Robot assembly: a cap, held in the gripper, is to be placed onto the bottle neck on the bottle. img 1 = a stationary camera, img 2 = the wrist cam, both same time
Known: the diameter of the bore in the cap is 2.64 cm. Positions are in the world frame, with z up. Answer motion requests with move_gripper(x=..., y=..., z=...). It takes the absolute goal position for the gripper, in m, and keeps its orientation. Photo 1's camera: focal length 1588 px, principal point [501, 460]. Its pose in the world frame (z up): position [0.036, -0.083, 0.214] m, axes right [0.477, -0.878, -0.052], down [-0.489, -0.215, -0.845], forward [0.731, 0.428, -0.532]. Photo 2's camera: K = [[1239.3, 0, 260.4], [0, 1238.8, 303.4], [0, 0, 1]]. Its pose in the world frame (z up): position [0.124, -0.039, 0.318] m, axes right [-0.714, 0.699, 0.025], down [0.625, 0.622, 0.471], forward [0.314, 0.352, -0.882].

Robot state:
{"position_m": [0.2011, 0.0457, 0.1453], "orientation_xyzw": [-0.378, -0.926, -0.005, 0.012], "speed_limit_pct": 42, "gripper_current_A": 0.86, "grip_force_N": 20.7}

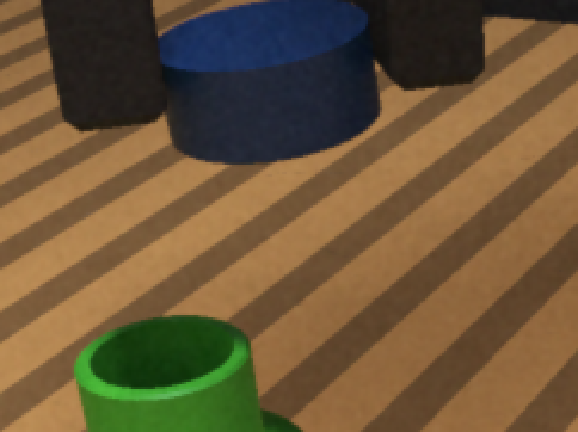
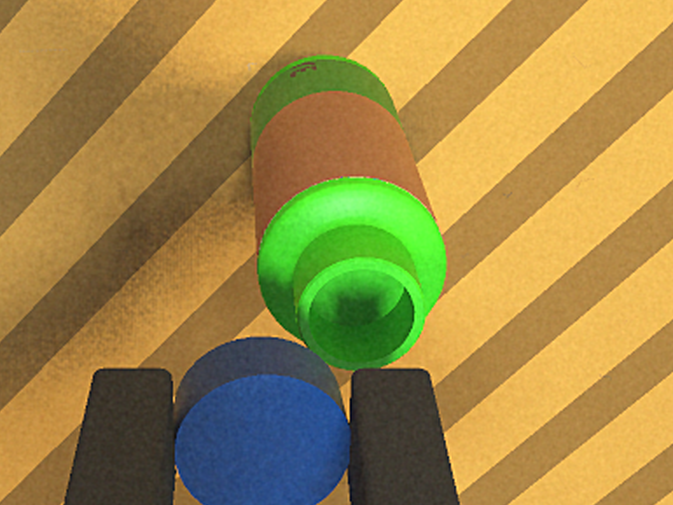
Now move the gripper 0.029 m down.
move_gripper(x=0.2011, y=0.0457, z=0.1163)
